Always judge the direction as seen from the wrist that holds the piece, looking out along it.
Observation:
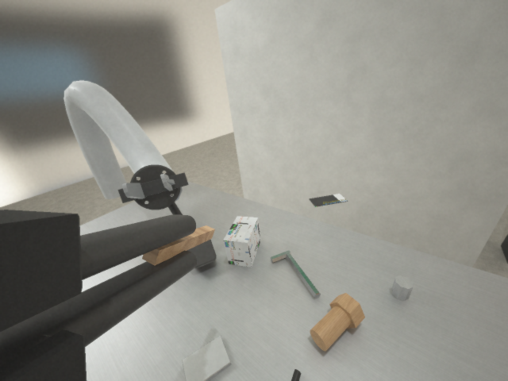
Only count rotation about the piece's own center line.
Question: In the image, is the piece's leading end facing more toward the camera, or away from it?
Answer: Away
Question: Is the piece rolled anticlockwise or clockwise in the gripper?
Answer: Clockwise
